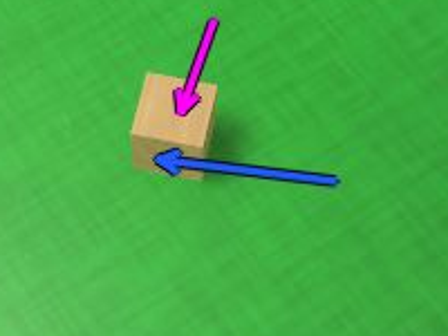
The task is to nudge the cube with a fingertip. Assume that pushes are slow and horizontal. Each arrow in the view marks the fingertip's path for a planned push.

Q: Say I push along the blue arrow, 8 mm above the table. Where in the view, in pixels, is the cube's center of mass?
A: (174, 127)

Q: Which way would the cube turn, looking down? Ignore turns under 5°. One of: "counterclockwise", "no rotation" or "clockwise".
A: clockwise
